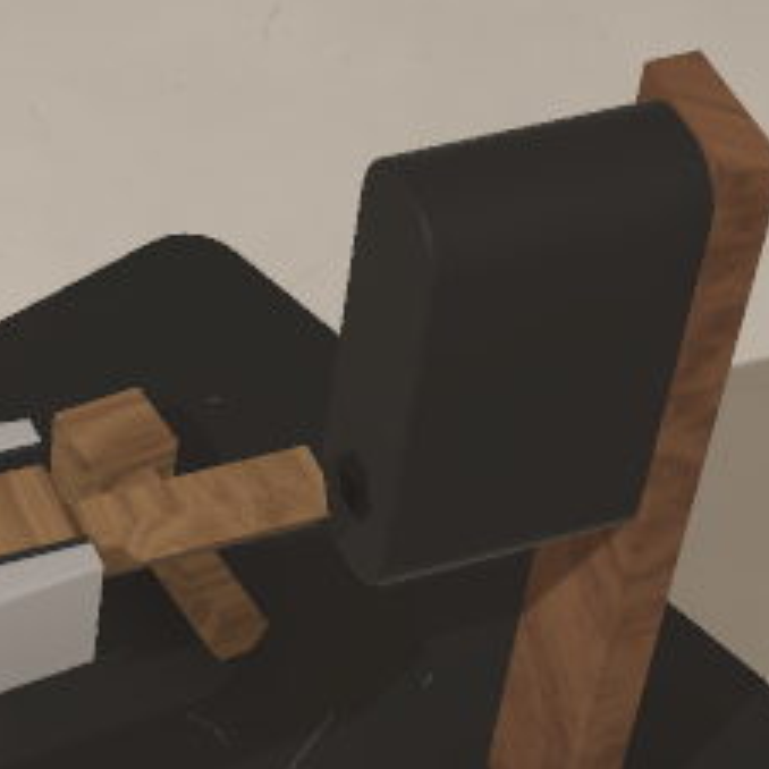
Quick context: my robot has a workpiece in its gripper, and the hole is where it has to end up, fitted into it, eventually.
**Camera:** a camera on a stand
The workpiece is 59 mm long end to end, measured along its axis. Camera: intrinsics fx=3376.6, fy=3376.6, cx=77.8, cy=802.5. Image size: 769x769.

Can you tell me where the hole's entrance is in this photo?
(353, 483)

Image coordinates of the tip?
(310, 484)

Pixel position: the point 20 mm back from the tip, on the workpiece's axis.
(190, 515)

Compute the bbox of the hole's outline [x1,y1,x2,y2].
[337, 444, 370, 523]

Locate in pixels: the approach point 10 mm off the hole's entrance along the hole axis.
(294, 498)

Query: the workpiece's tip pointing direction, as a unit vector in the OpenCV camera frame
[0.93, -0.25, 0.25]

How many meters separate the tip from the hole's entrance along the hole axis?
0.0076 m

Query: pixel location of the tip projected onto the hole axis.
(309, 494)

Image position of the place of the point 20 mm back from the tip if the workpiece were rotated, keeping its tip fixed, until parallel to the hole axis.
(190, 513)

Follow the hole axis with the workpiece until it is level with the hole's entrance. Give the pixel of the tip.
(355, 474)

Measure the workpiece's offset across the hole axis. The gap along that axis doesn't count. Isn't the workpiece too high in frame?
Yes

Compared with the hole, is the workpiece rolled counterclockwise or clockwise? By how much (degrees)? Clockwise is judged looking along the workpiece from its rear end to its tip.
2° clockwise

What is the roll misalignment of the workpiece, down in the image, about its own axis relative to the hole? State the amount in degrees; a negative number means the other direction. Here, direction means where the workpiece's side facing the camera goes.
2

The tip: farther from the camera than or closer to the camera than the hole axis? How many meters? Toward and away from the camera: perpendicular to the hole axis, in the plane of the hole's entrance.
0.0018 m closer
